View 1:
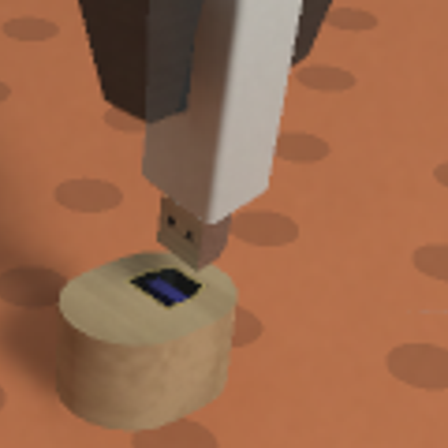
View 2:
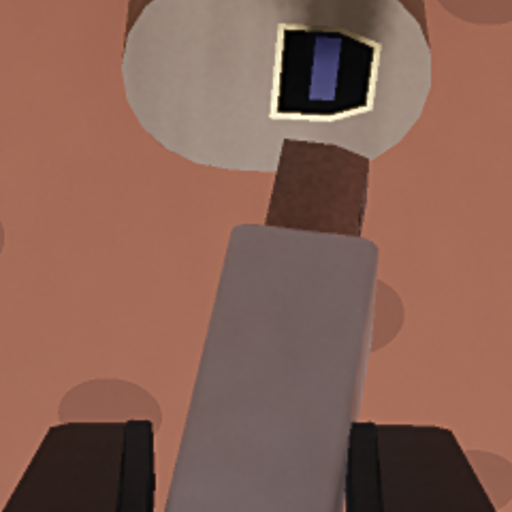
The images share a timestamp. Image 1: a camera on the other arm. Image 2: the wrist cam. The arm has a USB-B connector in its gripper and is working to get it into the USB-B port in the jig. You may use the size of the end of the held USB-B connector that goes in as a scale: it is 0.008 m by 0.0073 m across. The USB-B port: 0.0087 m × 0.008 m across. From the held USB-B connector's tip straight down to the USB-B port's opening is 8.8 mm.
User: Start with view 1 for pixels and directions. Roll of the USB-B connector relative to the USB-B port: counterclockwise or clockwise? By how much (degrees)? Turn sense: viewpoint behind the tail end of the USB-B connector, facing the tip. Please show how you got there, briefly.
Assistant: Across its tip, its midline runs from [174, 230] to [215, 261]
Matched to the USB-B port, that would run from [176, 229] to [213, 262]
So it's rolled about 4° counterclockwise
Final answer: counterclockwise, 4°

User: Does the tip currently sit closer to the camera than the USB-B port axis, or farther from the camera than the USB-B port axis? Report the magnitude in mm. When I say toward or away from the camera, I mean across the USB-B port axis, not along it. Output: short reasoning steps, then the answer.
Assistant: View 1: tip at [194, 245], USB-B port at [168, 285]
View 2: tip at [326, 174], USB-B port at [325, 74]
Let g be the gap along the axis, d the offset away from view 1's camera, and s the offset to the right in view 1
s ≈ 3.2 mm
In view 1 it looks 5.9 mm out along the axis: 0.84 g + 0.54 d = 5.9
In view 2 it looks 8.4 mm out along the axis: 0.55 g - 0.5 d + 0.67 s = 8.4
Solving: g = 8.8 mm, d = -2.8 mm
Final answer: closer, 2.8 mm

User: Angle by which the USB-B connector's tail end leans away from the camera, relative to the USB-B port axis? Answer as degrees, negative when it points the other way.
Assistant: -14

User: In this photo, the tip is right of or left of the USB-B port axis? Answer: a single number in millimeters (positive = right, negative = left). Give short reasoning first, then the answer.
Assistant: Tip at [194, 245], USB-B port at [168, 285]
Gap along the axis ≈ 8.8 mm
Pushed straight in, it lands at [189, 298]
Its miss has a component of 22.3 px right
Scale that way ≈ 6.92 px/mm
Offset = 22.3 / 6.92 = 3.2 mm
Final answer: 3.2
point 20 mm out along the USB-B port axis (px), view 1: [179, 162]
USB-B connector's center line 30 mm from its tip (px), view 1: [218, 76]
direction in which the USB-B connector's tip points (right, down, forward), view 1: [-0.04, 0.61, 0.79]
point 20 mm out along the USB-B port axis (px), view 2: [332, 216]
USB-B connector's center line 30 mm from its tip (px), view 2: [267, 463]
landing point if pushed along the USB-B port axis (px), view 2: [323, 115]
